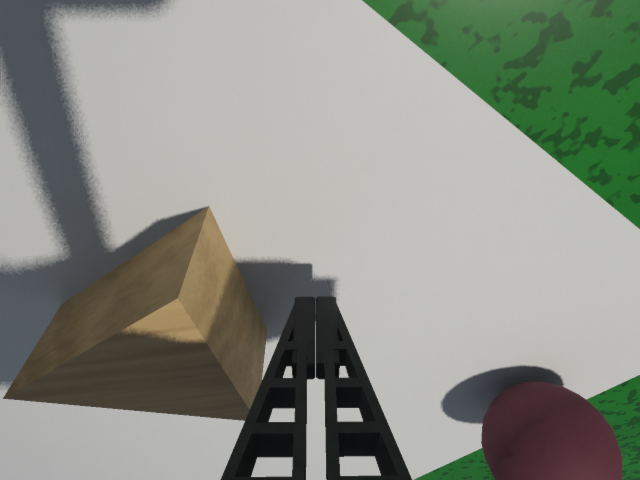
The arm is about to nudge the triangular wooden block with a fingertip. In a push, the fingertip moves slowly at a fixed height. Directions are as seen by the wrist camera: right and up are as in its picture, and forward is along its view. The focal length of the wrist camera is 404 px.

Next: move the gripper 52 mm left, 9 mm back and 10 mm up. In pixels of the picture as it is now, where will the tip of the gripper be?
[152, 276]

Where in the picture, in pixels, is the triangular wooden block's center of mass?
[164, 328]

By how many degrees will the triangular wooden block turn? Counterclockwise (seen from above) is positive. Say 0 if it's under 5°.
40
